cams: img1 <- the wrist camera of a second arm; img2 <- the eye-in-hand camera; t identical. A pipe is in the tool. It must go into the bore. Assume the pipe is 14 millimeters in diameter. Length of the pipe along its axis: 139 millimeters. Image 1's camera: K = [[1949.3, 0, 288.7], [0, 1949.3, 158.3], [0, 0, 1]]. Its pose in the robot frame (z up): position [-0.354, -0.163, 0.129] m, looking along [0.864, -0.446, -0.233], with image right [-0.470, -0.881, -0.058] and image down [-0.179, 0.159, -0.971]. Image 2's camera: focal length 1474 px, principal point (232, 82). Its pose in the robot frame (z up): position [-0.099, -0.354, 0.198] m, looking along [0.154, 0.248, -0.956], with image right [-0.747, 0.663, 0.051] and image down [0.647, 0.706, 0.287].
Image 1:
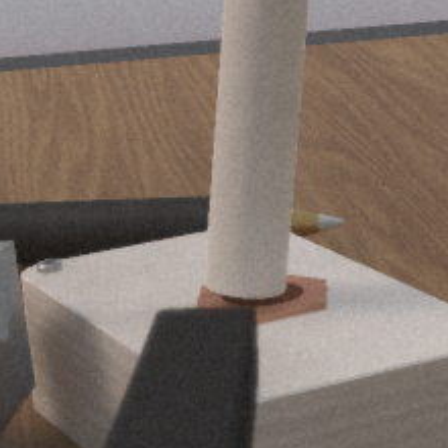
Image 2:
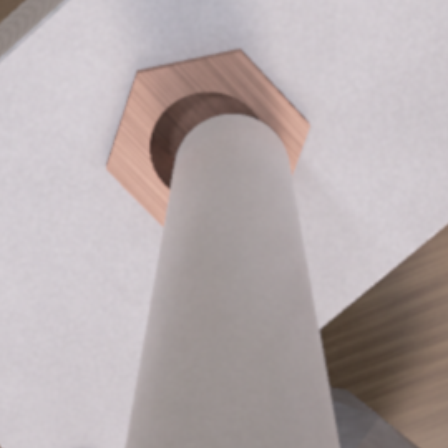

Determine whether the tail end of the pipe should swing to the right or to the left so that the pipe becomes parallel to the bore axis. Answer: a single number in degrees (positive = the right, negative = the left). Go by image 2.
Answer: 2
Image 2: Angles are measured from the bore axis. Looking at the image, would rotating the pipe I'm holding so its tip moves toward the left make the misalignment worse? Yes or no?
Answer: No
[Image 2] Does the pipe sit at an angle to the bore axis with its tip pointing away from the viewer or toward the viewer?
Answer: away
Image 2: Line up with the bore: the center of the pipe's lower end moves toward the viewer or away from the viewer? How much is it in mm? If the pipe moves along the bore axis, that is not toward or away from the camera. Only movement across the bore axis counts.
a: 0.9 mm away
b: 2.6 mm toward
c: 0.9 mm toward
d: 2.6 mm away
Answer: b
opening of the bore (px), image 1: (262, 293)
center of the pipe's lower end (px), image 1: (244, 286)
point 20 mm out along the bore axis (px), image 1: (255, 181)
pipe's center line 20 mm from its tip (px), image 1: (253, 173)
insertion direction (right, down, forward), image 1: [0.06, 0.97, 0.23]
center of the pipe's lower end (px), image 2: (232, 170)
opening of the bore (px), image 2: (208, 147)
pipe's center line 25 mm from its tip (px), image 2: (232, 224)
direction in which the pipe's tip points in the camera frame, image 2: [0.00, -0.16, 0.99]
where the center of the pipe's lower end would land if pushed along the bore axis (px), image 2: (231, 165)
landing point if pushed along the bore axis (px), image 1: (245, 298)
